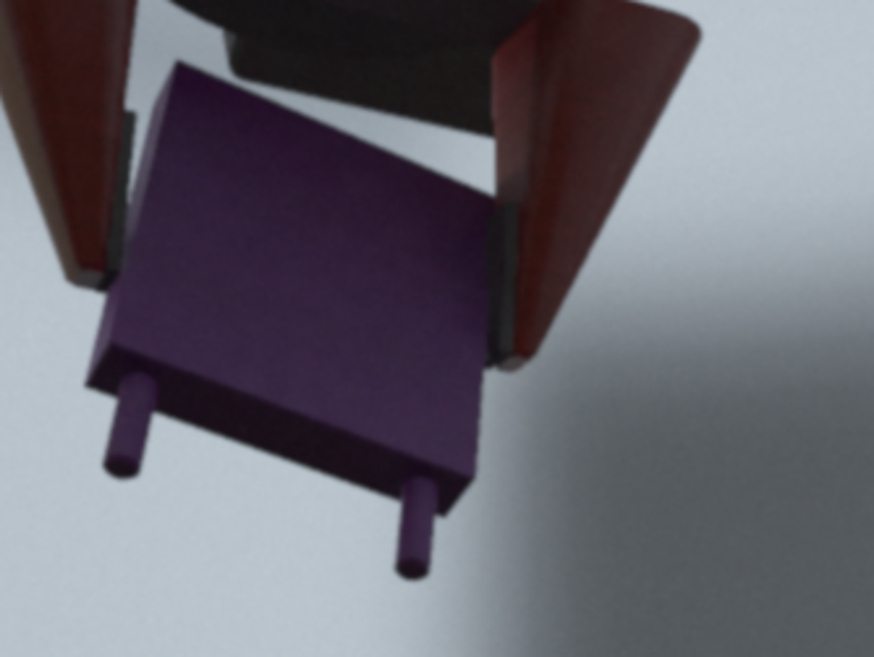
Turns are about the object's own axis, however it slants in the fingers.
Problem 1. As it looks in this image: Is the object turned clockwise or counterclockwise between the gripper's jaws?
Clockwise
